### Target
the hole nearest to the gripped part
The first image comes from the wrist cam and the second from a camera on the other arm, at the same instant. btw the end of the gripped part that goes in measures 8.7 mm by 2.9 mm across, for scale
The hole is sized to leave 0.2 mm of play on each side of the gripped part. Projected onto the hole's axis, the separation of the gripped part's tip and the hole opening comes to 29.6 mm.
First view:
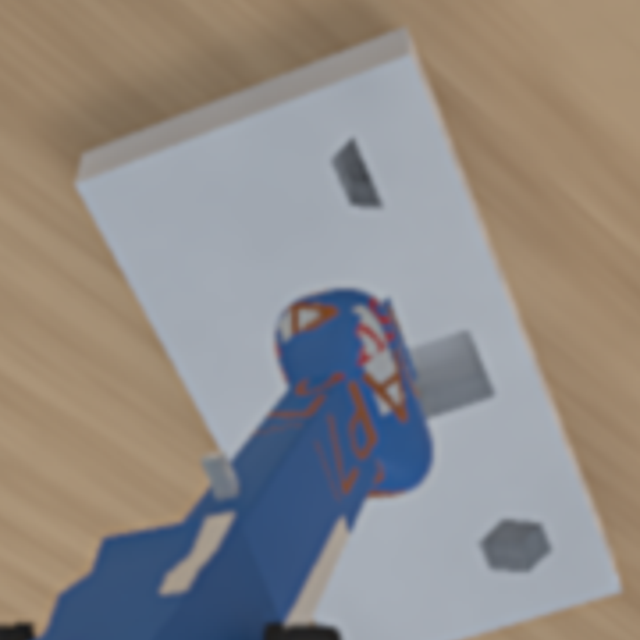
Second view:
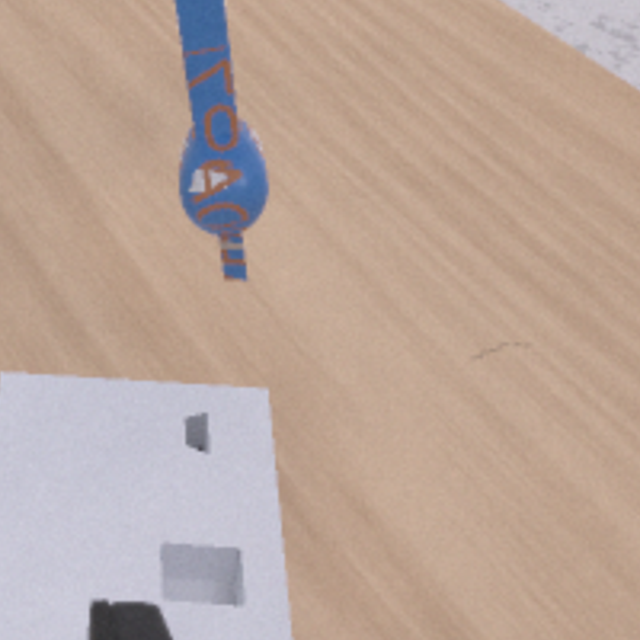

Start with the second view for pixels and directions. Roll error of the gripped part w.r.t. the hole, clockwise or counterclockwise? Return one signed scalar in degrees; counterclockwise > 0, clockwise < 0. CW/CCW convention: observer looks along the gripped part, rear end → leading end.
-1

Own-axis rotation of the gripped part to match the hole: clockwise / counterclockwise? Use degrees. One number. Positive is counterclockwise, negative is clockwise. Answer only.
1
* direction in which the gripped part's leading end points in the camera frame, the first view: [0.29, -0.47, 0.83]

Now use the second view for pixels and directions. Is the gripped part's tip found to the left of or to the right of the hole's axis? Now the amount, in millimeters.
right, 2 mm

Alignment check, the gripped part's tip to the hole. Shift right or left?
left
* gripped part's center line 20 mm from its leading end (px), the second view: [215, 117]

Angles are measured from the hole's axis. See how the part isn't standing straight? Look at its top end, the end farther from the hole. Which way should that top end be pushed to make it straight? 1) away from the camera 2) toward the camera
2

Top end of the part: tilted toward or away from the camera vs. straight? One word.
away
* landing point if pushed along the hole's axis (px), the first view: [378, 197]

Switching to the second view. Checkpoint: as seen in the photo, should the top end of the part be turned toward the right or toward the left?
right
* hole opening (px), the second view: [196, 432]
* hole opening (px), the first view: [354, 178]
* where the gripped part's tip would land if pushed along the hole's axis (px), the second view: [208, 447]
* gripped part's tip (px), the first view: [390, 338]
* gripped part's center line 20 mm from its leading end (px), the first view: [332, 432]
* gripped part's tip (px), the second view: [235, 270]
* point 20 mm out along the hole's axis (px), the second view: [213, 317]
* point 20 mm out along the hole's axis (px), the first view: [360, 268]

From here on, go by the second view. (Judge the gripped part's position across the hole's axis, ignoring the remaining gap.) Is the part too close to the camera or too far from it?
Too close

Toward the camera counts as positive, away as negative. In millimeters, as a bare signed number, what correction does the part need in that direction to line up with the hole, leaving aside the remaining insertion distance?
-3

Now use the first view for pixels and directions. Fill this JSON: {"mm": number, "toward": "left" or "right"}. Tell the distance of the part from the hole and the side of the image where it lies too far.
{"mm": 2, "toward": "right"}

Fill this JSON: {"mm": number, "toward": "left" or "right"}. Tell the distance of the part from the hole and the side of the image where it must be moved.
{"mm": 2, "toward": "left"}
